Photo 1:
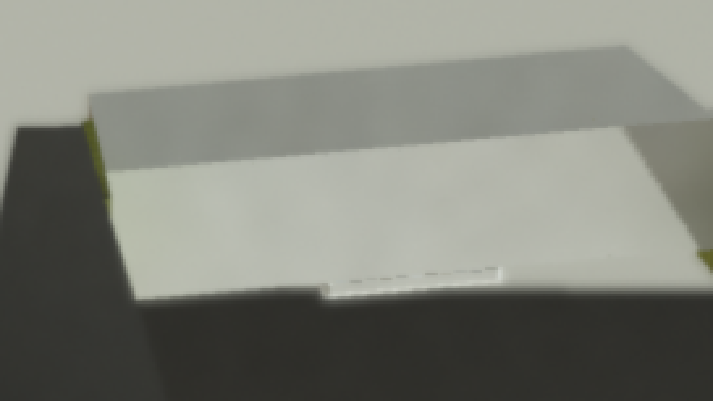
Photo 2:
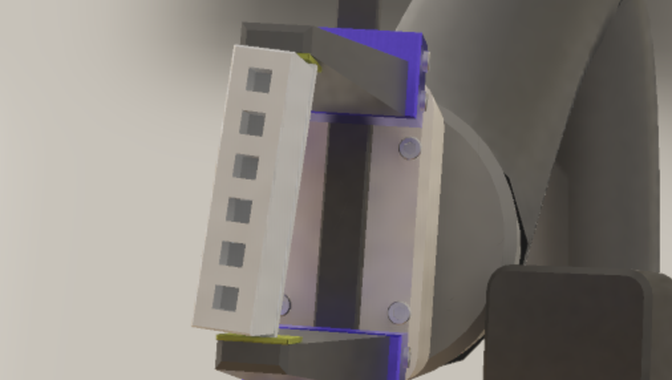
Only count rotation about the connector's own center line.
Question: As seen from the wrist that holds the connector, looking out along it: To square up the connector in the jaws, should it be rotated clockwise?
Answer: Yes
